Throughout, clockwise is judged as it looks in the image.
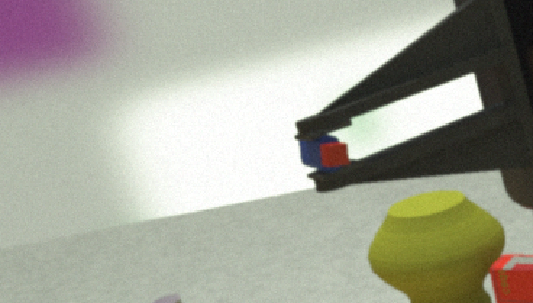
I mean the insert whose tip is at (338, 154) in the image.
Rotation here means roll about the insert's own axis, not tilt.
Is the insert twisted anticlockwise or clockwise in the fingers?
clockwise
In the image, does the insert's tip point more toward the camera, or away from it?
toward
